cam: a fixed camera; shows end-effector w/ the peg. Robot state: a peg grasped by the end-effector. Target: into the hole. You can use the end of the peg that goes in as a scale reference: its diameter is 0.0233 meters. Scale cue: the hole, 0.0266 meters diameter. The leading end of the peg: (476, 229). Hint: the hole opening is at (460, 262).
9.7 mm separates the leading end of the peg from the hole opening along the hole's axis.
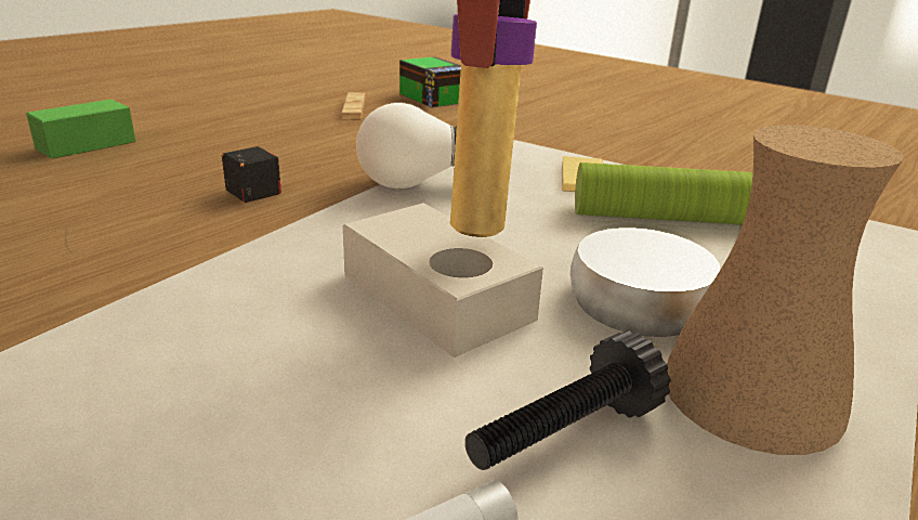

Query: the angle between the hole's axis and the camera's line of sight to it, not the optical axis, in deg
63°

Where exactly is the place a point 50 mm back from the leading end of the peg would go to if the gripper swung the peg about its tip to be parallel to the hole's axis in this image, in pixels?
(483, 113)

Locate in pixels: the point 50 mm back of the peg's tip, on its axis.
(487, 110)

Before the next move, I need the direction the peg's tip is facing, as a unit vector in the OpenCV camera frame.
[-0.07, 0.92, 0.38]

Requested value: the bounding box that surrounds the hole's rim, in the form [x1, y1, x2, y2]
[428, 248, 492, 277]

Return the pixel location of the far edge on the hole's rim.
(461, 248)

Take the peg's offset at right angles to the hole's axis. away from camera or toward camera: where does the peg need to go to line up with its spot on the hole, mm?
toward camera, 12.7 mm

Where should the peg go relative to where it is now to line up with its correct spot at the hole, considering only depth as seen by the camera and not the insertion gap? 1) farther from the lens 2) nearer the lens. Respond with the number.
2

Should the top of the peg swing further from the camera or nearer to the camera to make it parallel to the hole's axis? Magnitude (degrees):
Nearer, 5°

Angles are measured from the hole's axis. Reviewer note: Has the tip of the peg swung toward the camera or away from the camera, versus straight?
The tip has swung 5° toward the camera.

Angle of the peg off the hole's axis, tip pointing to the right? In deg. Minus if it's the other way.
-2

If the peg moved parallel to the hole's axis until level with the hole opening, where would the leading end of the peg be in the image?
(475, 249)

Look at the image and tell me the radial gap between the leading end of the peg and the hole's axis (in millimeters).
14.1 mm
